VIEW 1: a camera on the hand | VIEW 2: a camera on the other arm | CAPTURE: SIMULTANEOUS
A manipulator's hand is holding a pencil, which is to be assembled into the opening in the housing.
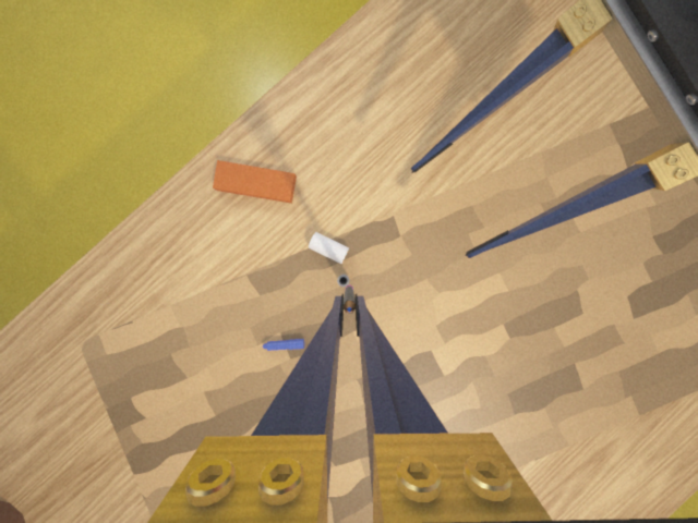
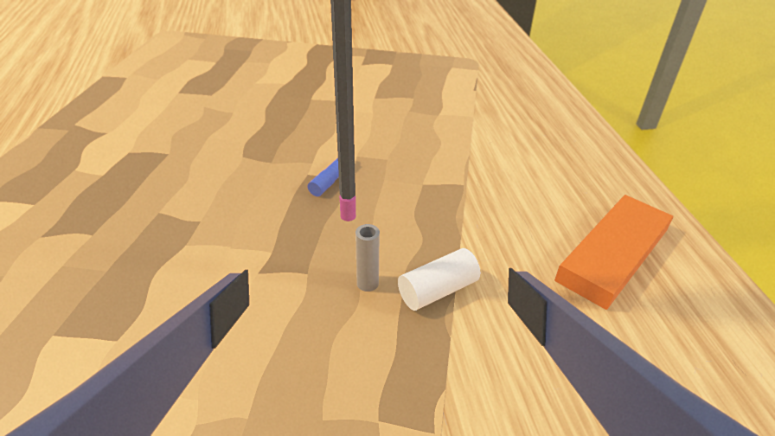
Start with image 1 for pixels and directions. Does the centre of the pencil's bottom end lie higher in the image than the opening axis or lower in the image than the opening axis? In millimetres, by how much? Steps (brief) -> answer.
Leading end at (349, 288), opening at (343, 280)
Gap along the axis ≈ 9.7 mm
Pushed straight in, it lands at (349, 287)
Its miss has a component of 7.1 px down in the image
Scale that way ≈ 1.08 px/mm
Offset = 7.1 / 1.08 = 6.6 mm
So: lower, 6.6 mm
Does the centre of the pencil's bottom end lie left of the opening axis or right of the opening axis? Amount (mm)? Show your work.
Leading end at (349, 288), opening at (343, 280)
Gap along the axis ≈ 9.7 mm
Pushed straight in, it lands at (349, 287)
Its miss has a component of 6.1 px right
Scale that way ≈ 1.08 px/mm
Offset = 6.1 / 1.08 = 5.6 mm
So: right, 5.6 mm
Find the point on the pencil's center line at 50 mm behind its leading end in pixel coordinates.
(349, 293)
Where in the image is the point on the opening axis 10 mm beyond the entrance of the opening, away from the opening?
(343, 281)
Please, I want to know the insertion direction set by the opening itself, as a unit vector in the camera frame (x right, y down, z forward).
[-0.02, 0.00, 1.00]
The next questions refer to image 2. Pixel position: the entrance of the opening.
(367, 232)
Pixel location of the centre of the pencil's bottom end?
(348, 217)
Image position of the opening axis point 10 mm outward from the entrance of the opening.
(367, 215)
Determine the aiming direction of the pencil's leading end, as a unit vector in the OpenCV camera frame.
[-0.02, 0.76, 0.65]
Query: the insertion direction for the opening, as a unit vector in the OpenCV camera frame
[-0.02, 0.76, 0.65]
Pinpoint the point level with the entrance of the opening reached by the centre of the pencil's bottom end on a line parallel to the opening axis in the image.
(348, 233)
